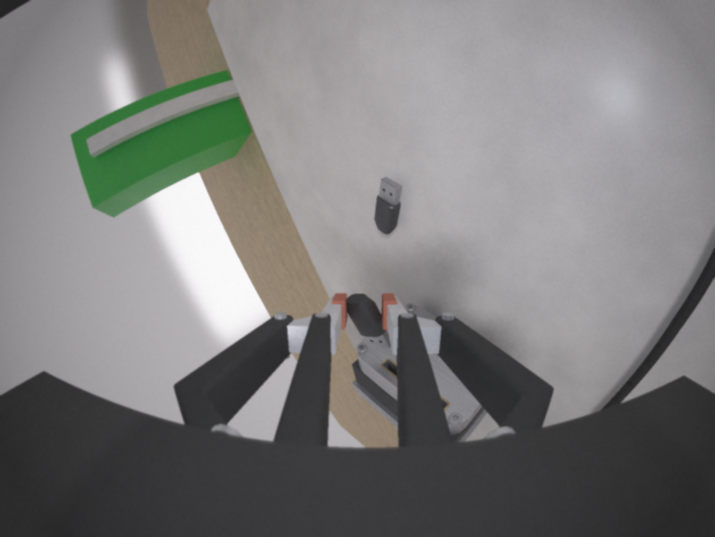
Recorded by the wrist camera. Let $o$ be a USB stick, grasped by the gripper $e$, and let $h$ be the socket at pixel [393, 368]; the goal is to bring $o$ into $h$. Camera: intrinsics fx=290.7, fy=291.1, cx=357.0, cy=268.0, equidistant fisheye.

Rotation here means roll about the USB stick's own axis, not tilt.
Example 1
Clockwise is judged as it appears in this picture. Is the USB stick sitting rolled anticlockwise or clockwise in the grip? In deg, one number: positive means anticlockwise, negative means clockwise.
-24
